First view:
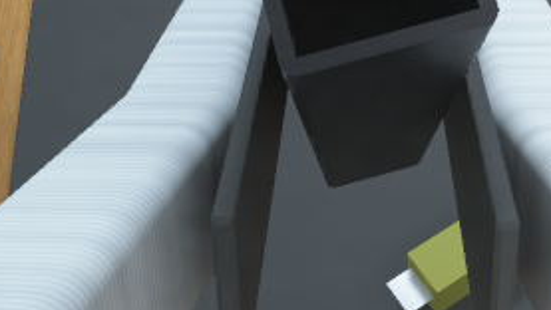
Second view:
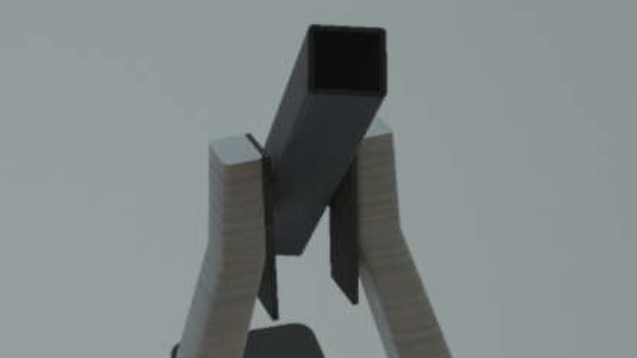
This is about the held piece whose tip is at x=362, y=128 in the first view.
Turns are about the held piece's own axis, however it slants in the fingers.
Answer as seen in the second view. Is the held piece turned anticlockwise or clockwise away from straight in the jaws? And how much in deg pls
15.7 degrees clockwise
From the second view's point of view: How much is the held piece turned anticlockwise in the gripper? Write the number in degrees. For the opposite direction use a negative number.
-15.7
